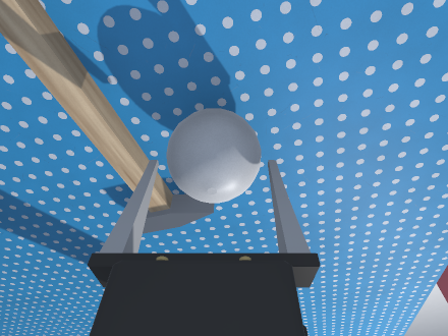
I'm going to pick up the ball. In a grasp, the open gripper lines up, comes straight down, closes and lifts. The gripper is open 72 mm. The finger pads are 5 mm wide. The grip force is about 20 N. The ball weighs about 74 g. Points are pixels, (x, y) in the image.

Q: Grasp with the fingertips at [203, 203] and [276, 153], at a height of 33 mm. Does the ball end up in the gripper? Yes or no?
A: No
